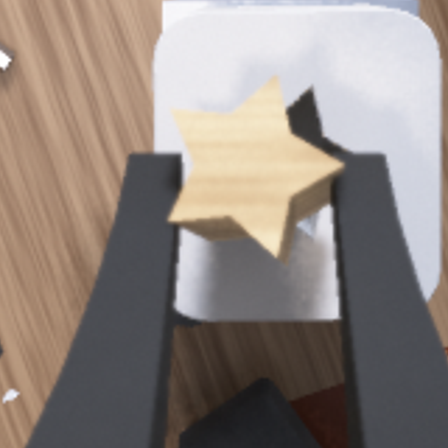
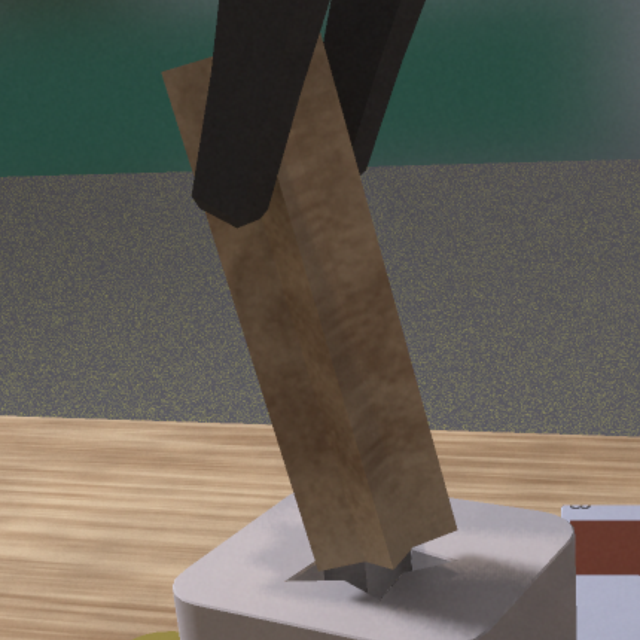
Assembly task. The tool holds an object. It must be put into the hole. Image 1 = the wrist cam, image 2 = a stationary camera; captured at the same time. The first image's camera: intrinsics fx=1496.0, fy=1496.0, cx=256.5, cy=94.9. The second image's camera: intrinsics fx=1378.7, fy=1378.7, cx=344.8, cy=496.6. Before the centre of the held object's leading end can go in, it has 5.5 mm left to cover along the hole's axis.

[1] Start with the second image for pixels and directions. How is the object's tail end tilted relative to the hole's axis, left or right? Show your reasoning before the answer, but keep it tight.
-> Tip at (385, 542)
50 mm back along its center line: (293, 232)
If it were straight, that would be at (360, 224)
The difference has a component of 67.4 px left
At about 6.99 px/mm, that's 67.4 / 6.99 = 9.6 mm
Its tail end leans asin(9.6 / 50) = 11° that way, so its tip points right
=> left
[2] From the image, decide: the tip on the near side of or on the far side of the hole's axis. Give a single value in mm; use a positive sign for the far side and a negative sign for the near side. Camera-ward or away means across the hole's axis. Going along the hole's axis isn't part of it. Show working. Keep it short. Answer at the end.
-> Tip at (385, 542), hole at (368, 558)
Gap along the axis ≈ 5.5 mm
Pushed straight in, it lands at (388, 574)
Its miss has a component of 17.4 px to the near side
Scale that way ≈ 2.78 px/mm
Offset = 17.4 / 2.78 = 6.3 mm
=> -6.3
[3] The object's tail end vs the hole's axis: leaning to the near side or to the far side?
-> far side
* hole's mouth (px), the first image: (287, 164)
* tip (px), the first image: (266, 201)
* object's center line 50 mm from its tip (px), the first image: (255, 180)
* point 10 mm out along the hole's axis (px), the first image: (289, 171)
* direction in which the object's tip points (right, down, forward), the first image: [0.04, 0.13, 0.99]
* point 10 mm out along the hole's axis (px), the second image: (363, 502)
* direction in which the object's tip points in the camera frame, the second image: [0.27, 0.91, 0.31]
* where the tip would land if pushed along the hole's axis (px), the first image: (266, 196)
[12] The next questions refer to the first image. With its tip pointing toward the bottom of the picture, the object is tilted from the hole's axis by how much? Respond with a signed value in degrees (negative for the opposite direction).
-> 12
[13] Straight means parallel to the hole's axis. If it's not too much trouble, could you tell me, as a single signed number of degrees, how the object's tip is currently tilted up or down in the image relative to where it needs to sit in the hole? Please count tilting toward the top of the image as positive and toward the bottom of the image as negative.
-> -12°
